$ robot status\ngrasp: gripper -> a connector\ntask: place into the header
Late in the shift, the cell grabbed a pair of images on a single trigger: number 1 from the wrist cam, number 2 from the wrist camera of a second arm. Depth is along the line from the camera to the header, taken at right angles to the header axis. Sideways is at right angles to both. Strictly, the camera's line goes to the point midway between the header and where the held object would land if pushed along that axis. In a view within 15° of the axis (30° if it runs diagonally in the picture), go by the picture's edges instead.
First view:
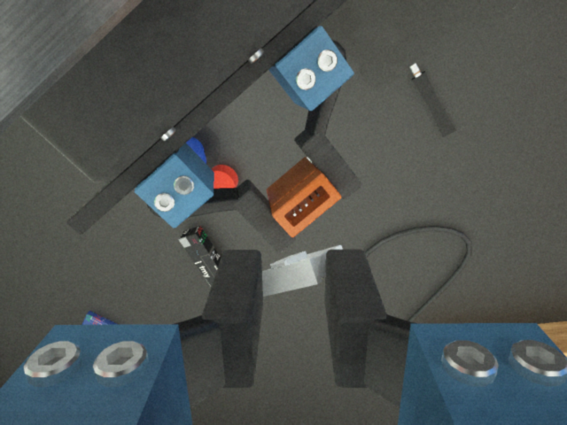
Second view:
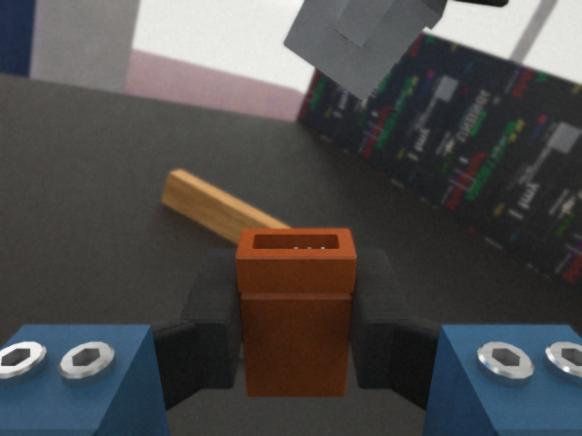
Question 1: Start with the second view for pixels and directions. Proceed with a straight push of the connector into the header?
No. Swing the connector's tail end 26.2 degrees left and 31.4 degrees to the far side, pivoting on its leading end. Turn it 15.7 degrees counterclockwise, as seen from its tail end. Move the connector 5 mm left and 4 mm to the near side. Then guide it straight in.
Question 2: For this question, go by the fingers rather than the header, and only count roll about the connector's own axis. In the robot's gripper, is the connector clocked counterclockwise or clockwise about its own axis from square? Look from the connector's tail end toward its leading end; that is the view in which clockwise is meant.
Counterclockwise
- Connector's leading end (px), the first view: (319, 261)
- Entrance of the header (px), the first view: (307, 206)
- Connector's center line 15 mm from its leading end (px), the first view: (286, 277)
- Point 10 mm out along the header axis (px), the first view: (312, 215)
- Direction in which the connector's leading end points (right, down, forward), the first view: [0.55, -0.14, 0.83]
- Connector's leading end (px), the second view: (327, 67)
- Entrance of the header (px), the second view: (296, 241)
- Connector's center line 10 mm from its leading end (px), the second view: (362, 13)
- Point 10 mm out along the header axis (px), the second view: (296, 192)
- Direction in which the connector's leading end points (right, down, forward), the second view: [-0.42, 0.45, 0.78]
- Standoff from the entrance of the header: 30 mm
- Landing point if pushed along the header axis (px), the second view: (322, 231)
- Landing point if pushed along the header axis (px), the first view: (302, 224)
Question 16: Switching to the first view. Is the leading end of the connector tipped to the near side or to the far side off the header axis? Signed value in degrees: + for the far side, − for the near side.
+26.1
